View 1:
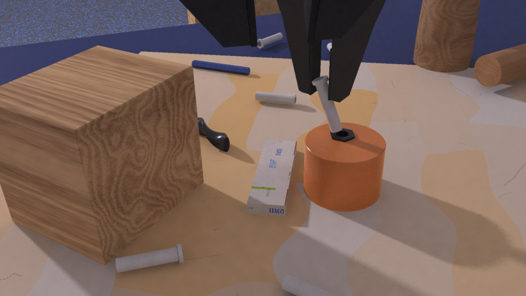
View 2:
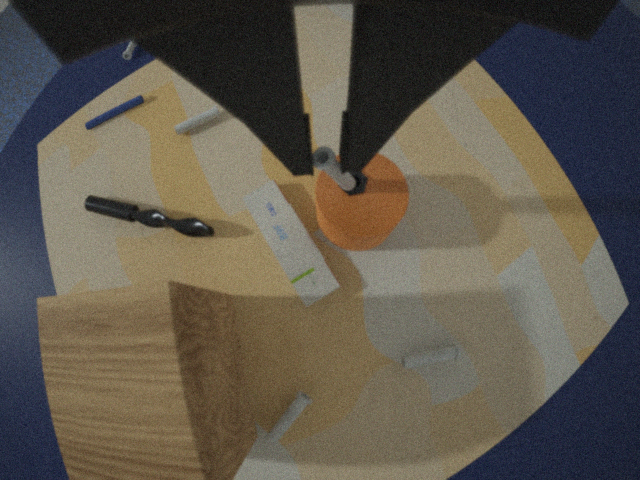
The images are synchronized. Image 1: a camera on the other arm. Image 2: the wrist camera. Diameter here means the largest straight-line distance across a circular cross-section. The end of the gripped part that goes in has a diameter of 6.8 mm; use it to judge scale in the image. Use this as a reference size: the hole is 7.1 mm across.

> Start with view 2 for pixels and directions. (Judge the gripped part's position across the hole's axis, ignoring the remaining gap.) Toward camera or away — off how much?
3 mm toward the camera.
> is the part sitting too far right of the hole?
no
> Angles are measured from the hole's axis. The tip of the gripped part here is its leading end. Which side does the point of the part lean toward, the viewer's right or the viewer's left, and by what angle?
The viewer's right, 20.5°
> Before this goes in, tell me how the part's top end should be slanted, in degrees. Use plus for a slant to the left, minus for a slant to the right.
-20.5°
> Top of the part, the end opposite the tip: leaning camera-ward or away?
Camera-ward
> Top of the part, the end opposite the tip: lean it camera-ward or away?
Away
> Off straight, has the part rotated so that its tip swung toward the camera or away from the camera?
Away from the camera
